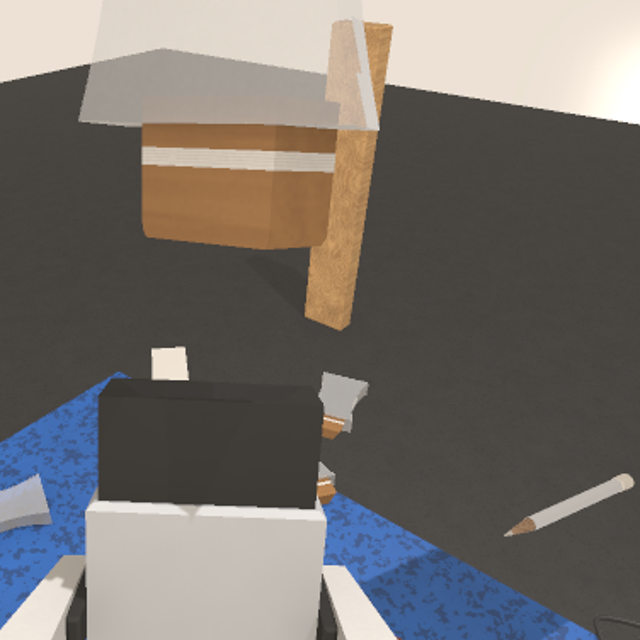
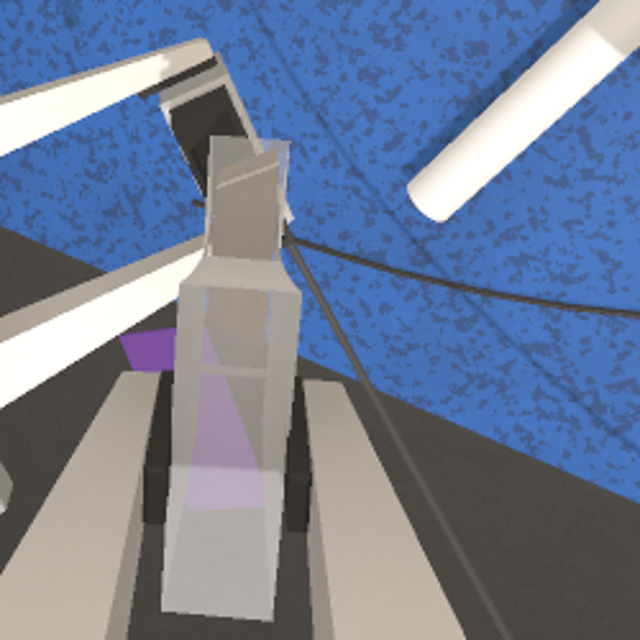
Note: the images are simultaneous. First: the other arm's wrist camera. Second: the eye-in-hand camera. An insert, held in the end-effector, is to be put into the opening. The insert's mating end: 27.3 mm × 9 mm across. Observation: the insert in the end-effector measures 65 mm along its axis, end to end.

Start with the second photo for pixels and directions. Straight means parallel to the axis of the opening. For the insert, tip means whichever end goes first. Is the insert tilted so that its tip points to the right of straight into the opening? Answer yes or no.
yes
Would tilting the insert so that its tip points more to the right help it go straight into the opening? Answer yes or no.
no
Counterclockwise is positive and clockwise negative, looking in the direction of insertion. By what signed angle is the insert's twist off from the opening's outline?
-27.8°
